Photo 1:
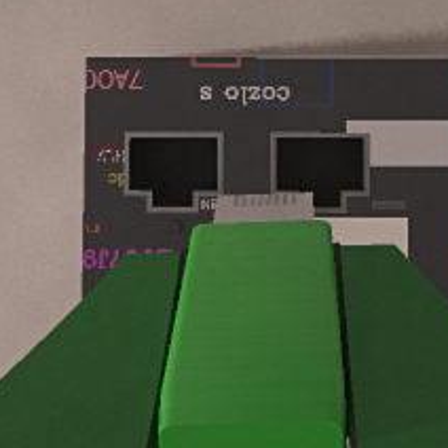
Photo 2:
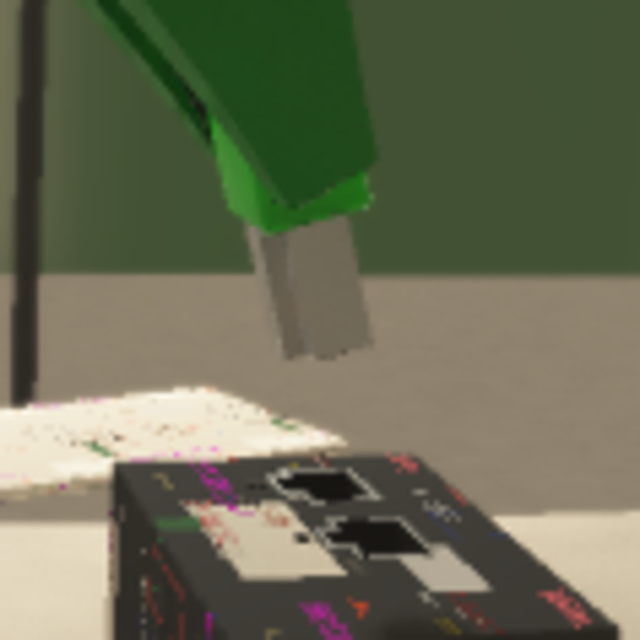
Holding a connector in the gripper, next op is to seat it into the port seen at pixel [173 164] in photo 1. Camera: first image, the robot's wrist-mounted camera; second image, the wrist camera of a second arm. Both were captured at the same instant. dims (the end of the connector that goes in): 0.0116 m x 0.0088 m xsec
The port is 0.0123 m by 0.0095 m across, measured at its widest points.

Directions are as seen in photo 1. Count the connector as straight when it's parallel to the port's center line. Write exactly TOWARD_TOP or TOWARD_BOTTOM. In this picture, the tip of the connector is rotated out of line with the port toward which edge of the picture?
TOWARD_TOP
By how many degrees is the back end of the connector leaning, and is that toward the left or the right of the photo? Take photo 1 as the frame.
2°, toward the right.
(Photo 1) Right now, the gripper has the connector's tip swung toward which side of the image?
Left
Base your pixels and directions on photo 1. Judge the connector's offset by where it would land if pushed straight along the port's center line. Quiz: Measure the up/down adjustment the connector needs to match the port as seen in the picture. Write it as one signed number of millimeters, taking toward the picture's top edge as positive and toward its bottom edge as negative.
+5 mm
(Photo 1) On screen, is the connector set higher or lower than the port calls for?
lower
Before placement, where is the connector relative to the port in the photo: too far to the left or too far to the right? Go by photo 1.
It's too far to the right.
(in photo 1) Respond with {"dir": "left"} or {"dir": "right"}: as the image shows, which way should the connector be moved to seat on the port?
{"dir": "left"}
